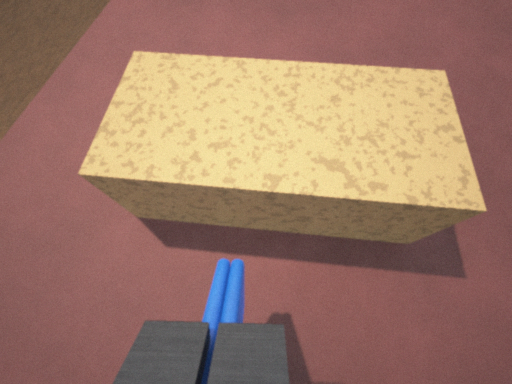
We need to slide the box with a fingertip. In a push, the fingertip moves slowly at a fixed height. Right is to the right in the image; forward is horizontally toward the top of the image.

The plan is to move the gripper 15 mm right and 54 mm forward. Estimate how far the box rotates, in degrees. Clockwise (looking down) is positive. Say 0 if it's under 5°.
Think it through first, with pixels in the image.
The push goes from (231, 284) to (269, 157).
In the image, it goes mostly up.
The center of mass is at (275, 150). Projected to the push's height, it's at (278, 132).
The push's line passes through the center of mass.
Pushing up, through the center of mass, slides it with almost no turn.
Answer: 0

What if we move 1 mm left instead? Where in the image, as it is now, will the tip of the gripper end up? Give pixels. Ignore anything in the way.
(227, 284)

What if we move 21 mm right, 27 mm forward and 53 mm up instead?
(308, 130)

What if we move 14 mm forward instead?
(233, 246)
